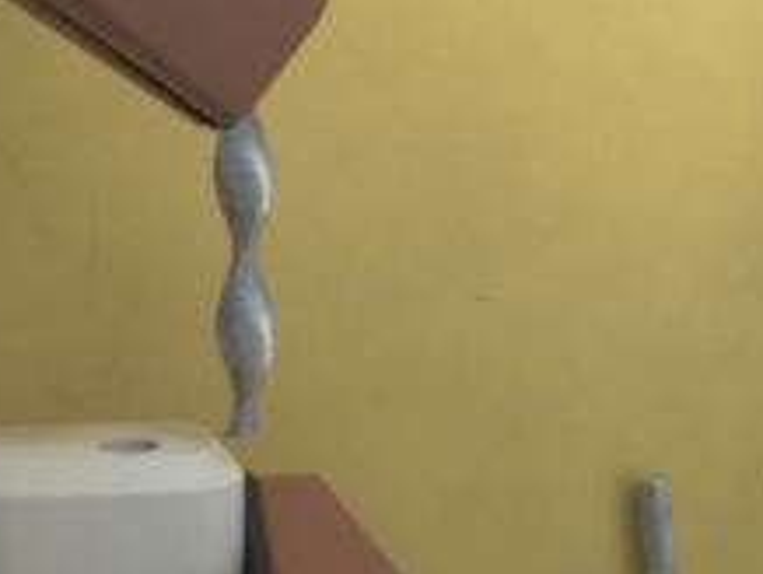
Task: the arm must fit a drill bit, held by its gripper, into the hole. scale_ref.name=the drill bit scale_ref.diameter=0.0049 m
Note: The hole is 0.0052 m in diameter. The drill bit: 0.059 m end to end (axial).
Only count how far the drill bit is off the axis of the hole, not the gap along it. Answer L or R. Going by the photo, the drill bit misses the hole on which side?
R
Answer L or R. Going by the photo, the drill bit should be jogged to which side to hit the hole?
L
